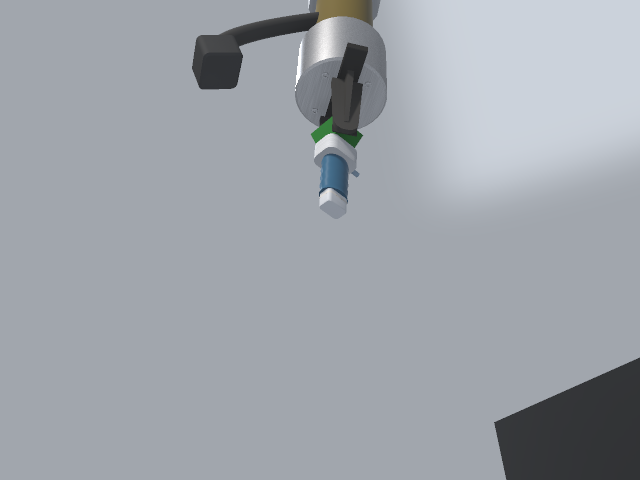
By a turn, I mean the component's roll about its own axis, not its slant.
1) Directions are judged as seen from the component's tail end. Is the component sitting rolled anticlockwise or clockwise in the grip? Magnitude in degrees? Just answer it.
30 deg anticlockwise
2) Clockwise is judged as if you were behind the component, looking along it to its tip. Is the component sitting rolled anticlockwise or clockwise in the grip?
anticlockwise
